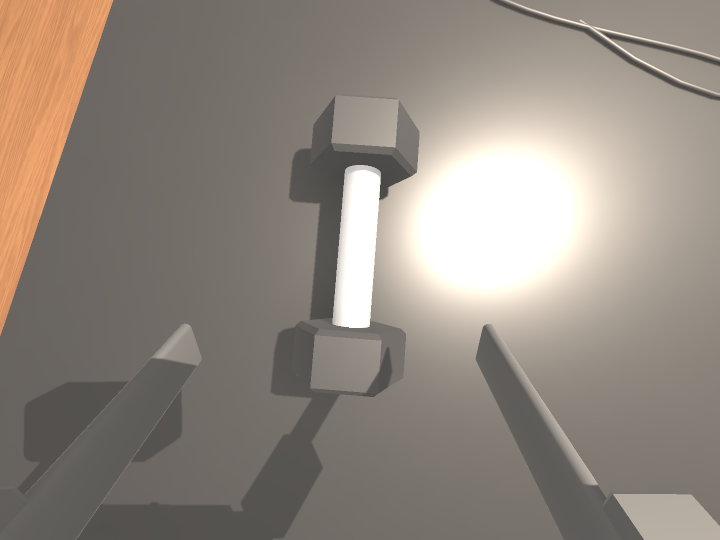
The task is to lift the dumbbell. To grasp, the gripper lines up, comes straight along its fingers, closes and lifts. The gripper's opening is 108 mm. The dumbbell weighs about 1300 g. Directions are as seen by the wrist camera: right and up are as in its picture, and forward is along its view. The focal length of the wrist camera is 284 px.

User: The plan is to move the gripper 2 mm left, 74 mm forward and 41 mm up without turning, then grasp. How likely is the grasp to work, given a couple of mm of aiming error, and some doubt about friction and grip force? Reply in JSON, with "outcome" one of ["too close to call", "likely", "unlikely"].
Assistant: {"outcome": "too close to call"}

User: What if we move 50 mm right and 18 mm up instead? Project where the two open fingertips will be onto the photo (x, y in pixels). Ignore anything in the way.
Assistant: [327, 294] and [608, 294]

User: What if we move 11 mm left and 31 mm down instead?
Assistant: [170, 421] and [449, 422]

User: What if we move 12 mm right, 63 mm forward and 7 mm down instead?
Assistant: [276, 326] and [454, 326]

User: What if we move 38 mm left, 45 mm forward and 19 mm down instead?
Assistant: [174, 355] and [372, 355]

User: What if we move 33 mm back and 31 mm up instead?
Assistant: [128, 259] and [529, 258]

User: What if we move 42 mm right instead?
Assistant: [305, 341] and [586, 341]

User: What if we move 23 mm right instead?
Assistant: [258, 341] and [538, 341]
